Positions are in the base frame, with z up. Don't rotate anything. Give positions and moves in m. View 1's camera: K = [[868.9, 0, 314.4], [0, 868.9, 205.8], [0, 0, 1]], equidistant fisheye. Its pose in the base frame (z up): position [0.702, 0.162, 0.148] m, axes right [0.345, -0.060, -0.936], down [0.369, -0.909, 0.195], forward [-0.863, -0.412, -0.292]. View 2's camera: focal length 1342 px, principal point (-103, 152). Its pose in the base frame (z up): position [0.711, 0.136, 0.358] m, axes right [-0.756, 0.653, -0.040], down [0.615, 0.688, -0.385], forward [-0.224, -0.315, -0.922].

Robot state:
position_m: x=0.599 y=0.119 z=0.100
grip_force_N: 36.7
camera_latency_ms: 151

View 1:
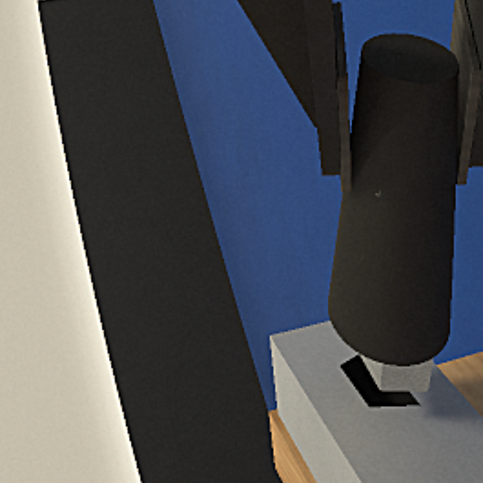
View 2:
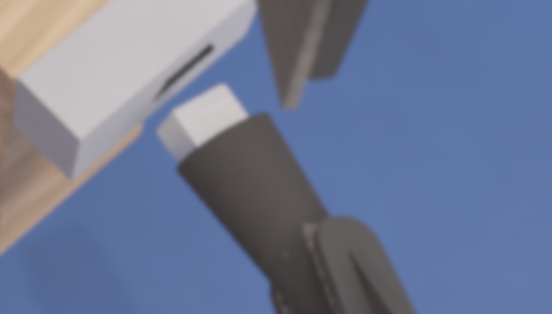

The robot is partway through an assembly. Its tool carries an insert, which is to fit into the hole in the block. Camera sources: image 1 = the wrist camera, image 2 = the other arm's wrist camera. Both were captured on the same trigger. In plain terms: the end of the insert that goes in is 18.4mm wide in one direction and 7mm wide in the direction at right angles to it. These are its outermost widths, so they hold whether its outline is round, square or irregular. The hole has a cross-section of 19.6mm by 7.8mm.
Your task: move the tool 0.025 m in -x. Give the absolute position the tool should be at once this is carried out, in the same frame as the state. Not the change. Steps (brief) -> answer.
Now at x=0.599 y=0.119 z=0.100
Move by x=-0.025 y=0.000 z=0.000
x: 0.599 - 0.025 = 0.574
y: 0.119 + 0.000 = 0.119
z: 0.100 + 0.000 = 0.100
So: x=0.574 y=0.119 z=0.100
